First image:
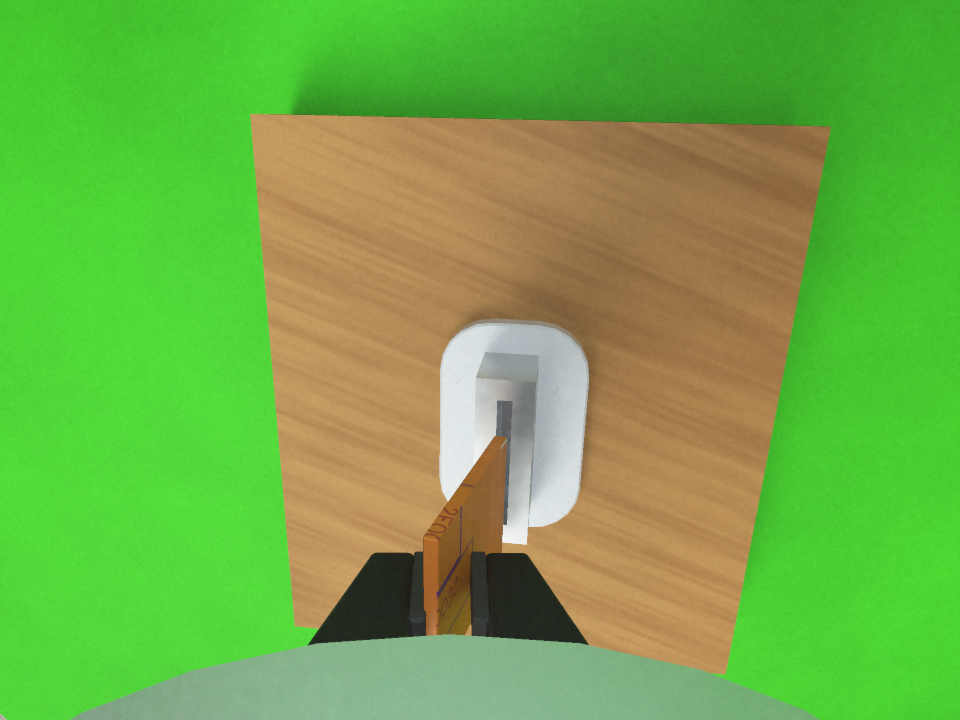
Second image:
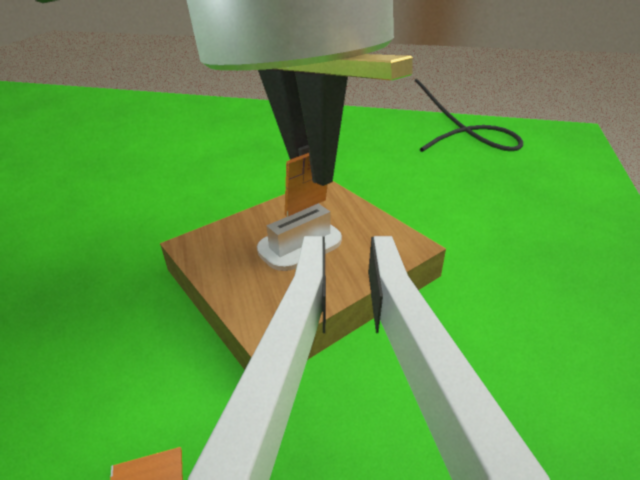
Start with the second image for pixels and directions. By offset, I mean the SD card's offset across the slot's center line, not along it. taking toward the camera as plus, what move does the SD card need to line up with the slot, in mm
+2.3 mm

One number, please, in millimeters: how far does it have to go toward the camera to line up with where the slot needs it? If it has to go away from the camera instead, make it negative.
+2.3 mm

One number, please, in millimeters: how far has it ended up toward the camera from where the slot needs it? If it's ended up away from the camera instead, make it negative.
-2.3 mm

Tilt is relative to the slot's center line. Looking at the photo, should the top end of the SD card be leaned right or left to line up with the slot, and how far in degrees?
Left, 6°

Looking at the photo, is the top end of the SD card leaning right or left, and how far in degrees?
Right, 6°

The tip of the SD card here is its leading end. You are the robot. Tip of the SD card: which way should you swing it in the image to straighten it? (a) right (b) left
a

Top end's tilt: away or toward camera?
toward

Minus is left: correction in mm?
-3.5 mm

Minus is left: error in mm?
3.5 mm

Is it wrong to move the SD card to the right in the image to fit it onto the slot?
Yes
